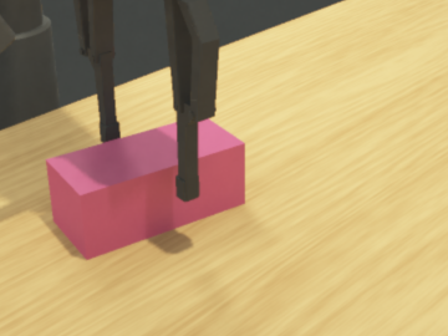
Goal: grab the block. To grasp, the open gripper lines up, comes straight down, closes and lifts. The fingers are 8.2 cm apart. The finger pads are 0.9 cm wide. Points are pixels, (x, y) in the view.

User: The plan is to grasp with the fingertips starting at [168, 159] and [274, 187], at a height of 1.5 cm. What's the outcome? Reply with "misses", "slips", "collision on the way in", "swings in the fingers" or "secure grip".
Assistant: slips
